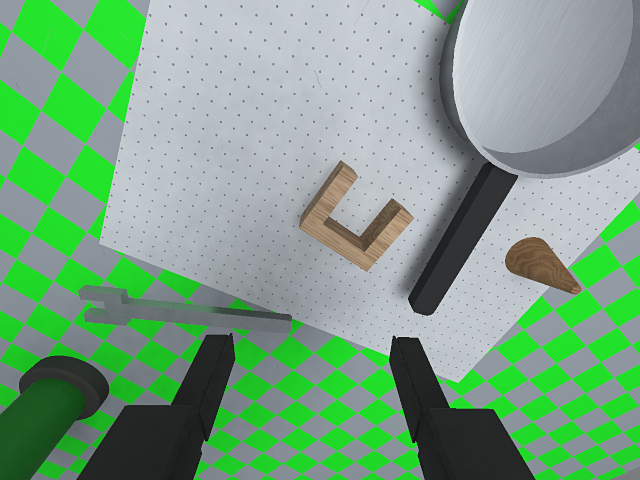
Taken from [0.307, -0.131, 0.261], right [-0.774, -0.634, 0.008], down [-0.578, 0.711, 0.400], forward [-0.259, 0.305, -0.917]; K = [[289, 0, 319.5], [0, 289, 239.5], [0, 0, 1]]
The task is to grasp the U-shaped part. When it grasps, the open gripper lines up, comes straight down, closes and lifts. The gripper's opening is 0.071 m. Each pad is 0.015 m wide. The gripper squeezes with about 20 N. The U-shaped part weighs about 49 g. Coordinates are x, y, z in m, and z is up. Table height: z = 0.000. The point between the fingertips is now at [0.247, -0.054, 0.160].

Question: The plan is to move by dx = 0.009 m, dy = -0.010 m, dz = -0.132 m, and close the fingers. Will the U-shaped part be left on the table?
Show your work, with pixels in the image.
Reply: Open fingertips: [272, 219] and [356, 221]
Their height above the table: 0.028 m
Way in: clear.
The fingers overlap it by 0.006 m from their tips.
Width at the pads: 0.027 m
Once gripped, the pads press on it about 20° from head-on.
Weight: about 49 g
Center of mass: [349, 222], 0.031 m horizontally from the middle of where it's gripped
The pads can hold that.
Answer: No.
